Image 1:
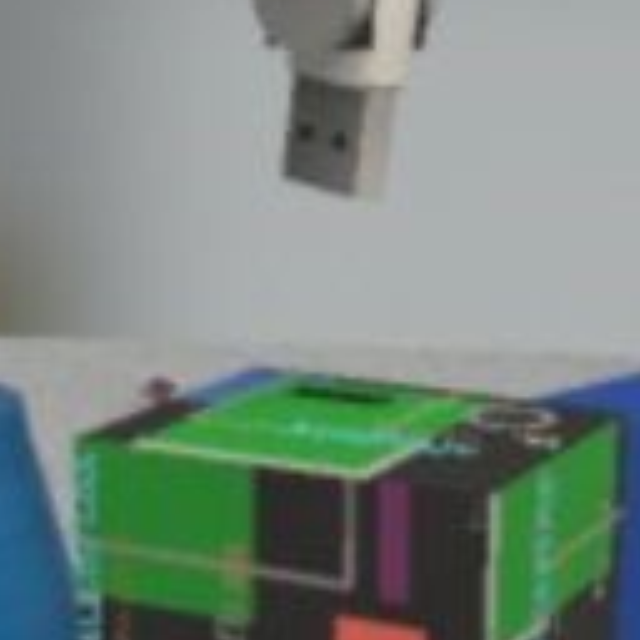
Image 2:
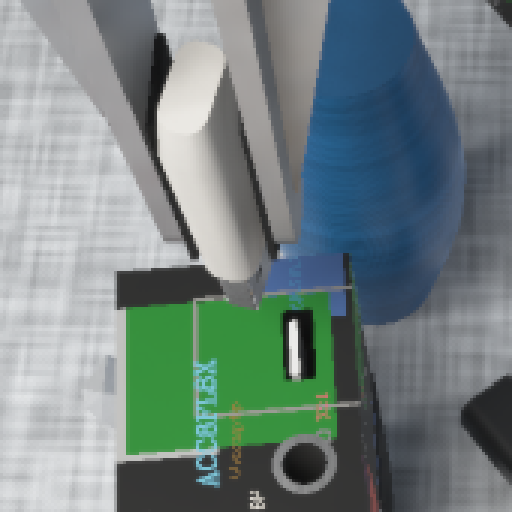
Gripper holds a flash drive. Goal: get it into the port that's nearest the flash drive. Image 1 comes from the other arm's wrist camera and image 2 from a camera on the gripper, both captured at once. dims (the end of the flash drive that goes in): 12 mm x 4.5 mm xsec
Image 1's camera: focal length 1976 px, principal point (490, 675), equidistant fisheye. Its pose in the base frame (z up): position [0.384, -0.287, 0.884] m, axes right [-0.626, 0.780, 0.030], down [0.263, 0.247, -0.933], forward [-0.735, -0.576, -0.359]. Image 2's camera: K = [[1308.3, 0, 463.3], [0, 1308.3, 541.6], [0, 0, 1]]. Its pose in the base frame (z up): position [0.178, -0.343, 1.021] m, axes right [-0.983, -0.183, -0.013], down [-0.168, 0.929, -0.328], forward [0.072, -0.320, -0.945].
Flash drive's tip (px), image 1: (331, 188)
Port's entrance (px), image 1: (340, 396)
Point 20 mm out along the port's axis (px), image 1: (342, 219)
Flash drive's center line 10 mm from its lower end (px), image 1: (342, 97)
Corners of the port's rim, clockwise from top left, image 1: (280, 394), (302, 385), (401, 397), (380, 407)
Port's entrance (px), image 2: (299, 344)
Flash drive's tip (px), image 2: (254, 270)
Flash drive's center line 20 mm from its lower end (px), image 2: (231, 204)
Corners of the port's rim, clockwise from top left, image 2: (281, 311), (313, 308), (317, 379), (284, 381)
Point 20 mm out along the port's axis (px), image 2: (280, 280)
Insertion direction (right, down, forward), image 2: [0.01, 0.33, 0.94]
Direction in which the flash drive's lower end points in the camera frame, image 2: [-0.01, 0.22, 0.98]
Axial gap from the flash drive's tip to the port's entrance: 23.8 mm
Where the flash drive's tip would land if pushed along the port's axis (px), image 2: (278, 347)
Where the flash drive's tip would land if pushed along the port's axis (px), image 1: (328, 402)

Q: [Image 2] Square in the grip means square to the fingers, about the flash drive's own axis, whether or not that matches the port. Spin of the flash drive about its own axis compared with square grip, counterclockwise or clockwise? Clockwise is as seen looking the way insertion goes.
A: Clockwise

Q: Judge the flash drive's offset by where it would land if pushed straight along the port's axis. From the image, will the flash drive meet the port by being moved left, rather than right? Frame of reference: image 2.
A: No

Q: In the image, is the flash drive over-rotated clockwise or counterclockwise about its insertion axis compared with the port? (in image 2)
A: clockwise

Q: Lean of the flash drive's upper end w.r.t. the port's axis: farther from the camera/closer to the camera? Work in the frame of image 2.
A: Closer

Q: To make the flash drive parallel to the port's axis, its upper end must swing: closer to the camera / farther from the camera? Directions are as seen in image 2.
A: Farther
